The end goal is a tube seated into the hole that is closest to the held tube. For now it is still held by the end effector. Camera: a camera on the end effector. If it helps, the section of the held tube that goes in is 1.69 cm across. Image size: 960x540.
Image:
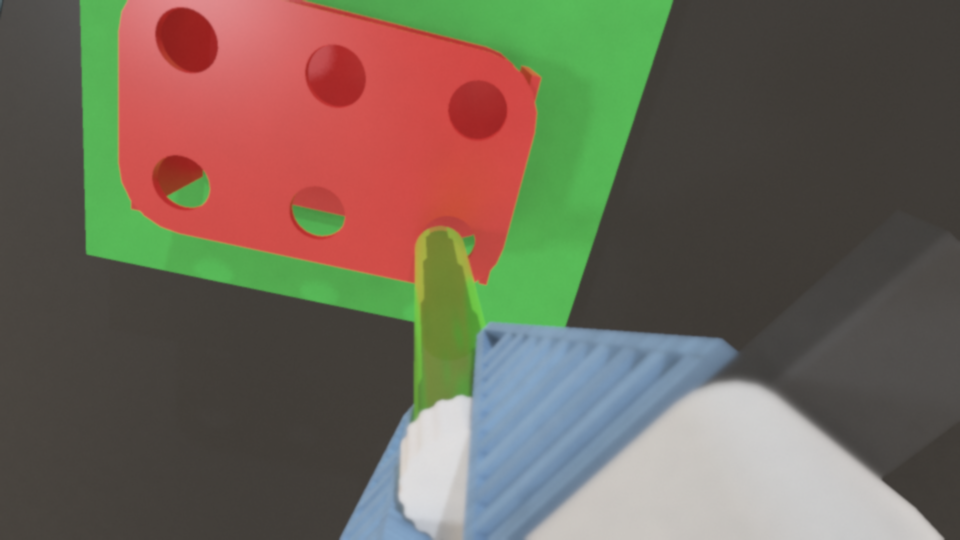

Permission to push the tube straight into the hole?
Not yet. Swing the tube's tail end 5.1° left and 3.9° to the far side, pivoting on its leading end. Move the tube 2.3 mm right and 2.4 mm to the near side. Then guide it straight in.
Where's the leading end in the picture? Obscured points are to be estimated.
(439, 249)
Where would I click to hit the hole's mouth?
(447, 242)
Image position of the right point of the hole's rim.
(474, 246)
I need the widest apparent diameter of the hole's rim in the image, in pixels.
54 px
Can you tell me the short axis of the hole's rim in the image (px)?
51 px
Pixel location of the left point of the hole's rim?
(420, 237)
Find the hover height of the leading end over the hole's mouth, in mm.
1.9 mm
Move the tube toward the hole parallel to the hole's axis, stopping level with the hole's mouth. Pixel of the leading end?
(440, 247)
